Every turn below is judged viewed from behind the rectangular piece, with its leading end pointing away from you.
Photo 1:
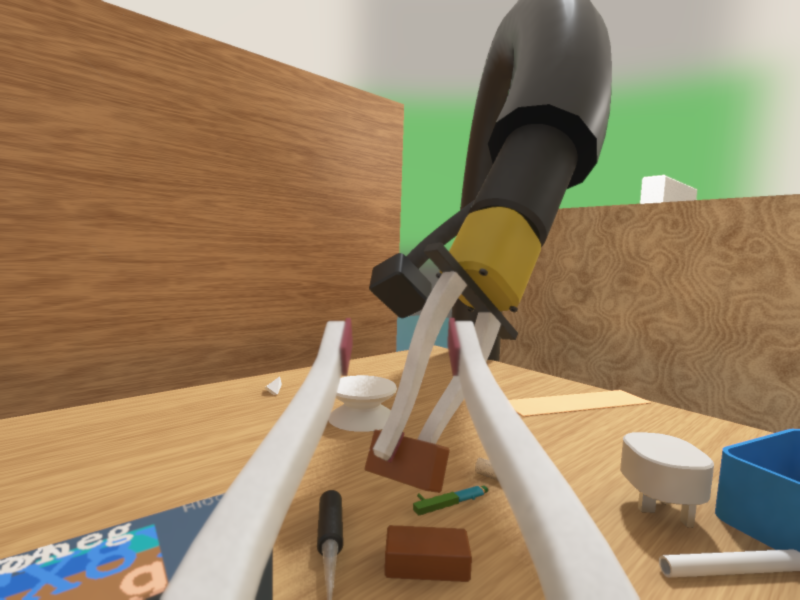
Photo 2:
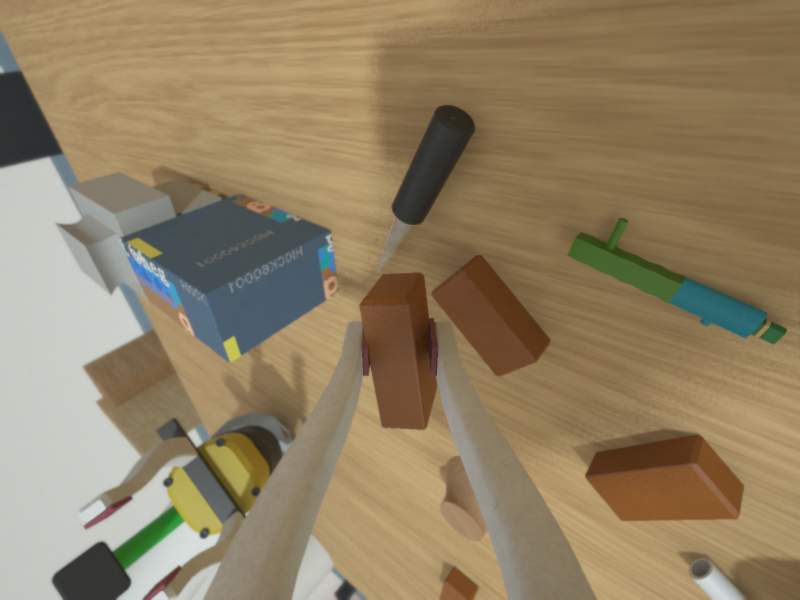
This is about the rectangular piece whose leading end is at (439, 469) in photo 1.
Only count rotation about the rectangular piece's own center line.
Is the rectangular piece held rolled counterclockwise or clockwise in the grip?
clockwise

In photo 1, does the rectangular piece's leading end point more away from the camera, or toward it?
toward

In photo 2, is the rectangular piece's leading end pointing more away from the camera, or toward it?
away

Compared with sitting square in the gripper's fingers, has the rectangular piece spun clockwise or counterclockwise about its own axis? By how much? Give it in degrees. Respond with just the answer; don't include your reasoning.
clockwise, 13.6°
